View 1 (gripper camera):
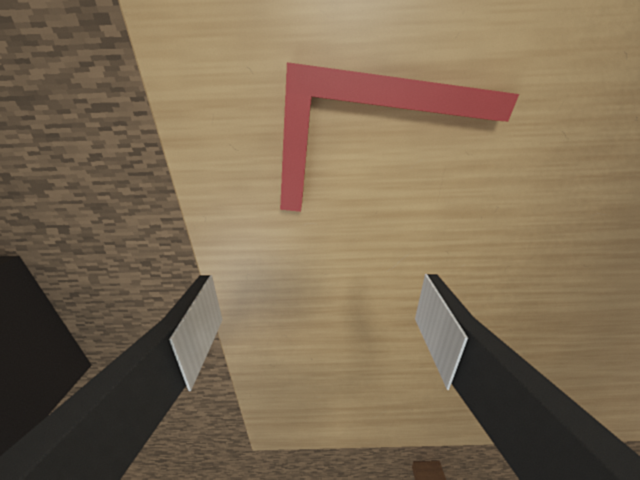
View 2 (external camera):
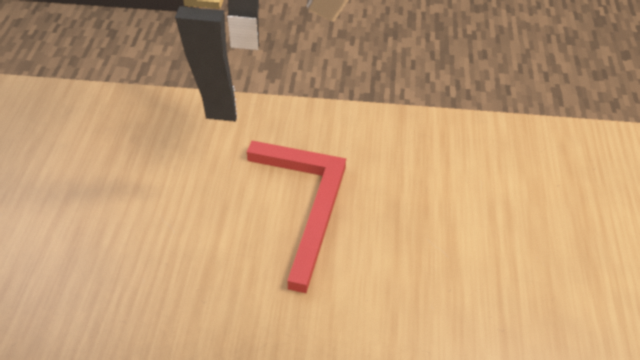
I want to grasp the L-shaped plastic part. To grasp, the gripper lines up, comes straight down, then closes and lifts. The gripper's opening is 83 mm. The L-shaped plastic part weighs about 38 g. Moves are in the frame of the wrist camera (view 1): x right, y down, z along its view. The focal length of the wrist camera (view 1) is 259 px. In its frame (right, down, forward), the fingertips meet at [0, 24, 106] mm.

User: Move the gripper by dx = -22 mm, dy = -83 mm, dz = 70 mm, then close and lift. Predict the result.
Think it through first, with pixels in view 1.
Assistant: Open fingertips: [226, 153] and [348, 153]
Their height above the table: 7 mm
Way in: clear.
The fingers overlap it by 5 mm from their tips.
Width at the pads: 17 mm
Once gripped, the pads press on it head-on.
Weight: about 38 g
Center of mass: [360, 117], 49 mm horizontally from the middle of where it's gripped
The pads can hold that.
Answer: It's held firmly, and lifts cleanly.

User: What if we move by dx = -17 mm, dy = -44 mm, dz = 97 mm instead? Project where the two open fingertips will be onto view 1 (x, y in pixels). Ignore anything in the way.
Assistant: [244, 214] and [350, 213]

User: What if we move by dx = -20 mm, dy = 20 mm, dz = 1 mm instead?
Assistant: [169, 347] and [370, 346]

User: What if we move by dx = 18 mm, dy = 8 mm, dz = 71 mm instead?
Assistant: [285, 286] and [406, 286]

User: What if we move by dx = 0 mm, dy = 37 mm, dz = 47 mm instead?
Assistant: [248, 344] and [389, 343]

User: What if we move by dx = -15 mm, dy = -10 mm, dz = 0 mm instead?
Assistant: [181, 273] and [383, 273]

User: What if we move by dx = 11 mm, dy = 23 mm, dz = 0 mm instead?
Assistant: [243, 354] and [445, 353]

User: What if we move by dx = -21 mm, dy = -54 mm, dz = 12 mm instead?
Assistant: [181, 173] and [362, 173]
